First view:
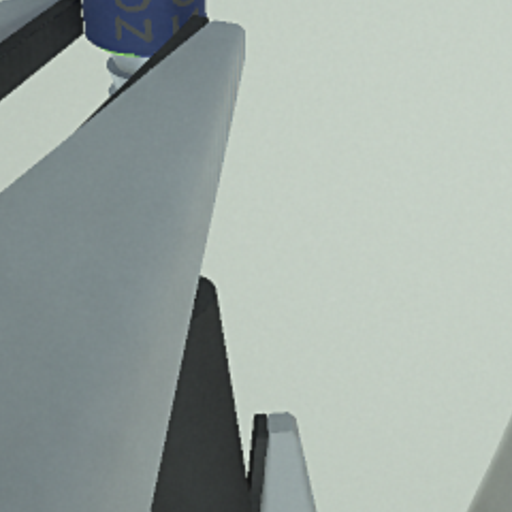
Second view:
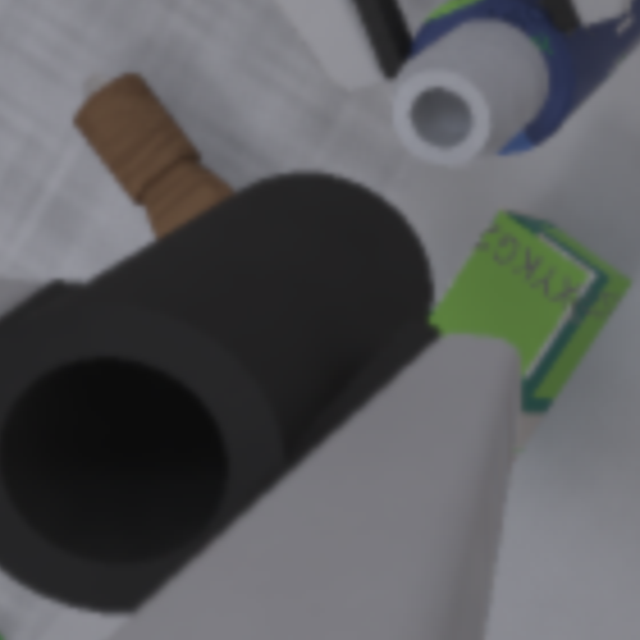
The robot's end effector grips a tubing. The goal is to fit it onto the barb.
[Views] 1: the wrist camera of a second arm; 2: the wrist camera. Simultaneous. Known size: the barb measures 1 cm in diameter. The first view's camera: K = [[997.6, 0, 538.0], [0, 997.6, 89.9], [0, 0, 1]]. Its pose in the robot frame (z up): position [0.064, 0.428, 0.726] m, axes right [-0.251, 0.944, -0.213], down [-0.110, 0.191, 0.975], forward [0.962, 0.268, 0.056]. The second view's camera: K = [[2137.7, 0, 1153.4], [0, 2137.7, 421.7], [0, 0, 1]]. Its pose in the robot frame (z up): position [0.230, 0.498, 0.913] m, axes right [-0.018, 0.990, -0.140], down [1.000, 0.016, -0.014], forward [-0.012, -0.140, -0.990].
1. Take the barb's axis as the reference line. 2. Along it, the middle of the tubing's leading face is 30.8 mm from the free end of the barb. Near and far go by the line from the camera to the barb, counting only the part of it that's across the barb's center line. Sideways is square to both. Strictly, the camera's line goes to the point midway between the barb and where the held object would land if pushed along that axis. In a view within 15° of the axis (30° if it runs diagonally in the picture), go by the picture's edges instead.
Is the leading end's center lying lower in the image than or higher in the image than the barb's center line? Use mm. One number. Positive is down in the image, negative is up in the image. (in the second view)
+4
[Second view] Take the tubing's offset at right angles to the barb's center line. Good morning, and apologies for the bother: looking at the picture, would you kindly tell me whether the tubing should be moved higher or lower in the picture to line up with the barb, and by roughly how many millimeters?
Higher, by 4 mm
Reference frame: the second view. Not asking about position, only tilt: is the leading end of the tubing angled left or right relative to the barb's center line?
left
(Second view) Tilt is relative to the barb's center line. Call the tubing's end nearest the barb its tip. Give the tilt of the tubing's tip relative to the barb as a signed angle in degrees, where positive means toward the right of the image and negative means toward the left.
-7°
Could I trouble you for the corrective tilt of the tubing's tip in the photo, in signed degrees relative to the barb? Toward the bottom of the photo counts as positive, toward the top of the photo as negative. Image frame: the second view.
-6°
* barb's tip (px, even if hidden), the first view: (152, 139)
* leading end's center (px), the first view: (162, 299)
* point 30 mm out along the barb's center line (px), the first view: (162, 314)
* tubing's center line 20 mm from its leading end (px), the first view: (182, 405)
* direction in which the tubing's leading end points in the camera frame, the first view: [-0.01, -0.92, -0.38]
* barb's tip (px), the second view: (441, 117)
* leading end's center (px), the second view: (315, 285)
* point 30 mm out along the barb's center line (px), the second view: (317, 221)
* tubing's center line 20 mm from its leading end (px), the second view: (241, 350)
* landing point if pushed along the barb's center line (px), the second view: (441, 169)
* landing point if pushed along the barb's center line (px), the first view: (153, 123)
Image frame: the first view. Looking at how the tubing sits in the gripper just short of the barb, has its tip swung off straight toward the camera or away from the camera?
Its tip has swung 8° away from the camera.
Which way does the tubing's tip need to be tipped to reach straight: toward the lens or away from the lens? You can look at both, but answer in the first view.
Toward the lens, by 8°.
